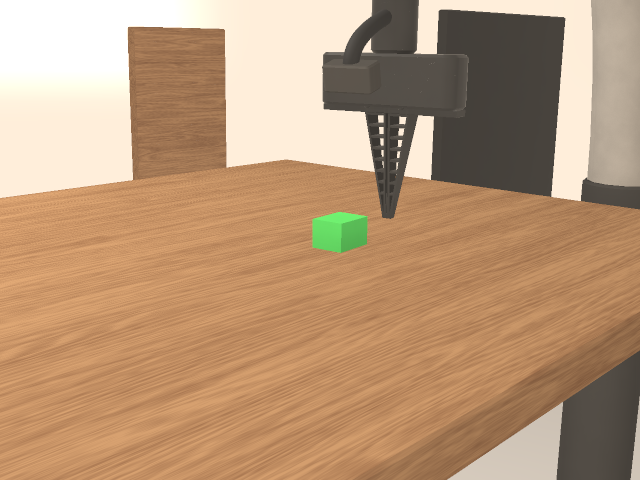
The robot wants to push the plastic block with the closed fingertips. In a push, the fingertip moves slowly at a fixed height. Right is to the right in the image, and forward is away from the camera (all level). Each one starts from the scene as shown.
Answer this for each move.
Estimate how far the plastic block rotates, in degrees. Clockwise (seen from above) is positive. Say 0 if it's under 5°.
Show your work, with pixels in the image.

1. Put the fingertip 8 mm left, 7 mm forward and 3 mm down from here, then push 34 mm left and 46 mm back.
Center of mass: (340, 231)
Path: (378, 219) to (344, 229)
The line of the push goes through the center of mass.
That leaves almost no lever to turn it.
Answer: 0

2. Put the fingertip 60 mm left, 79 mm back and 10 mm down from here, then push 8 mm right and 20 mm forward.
Center of mass: (340, 231)
Path: (323, 247) to (333, 242)
The line of the push goes through the center of mass.
That leaves almost no lever to turn it.
Answer: 0
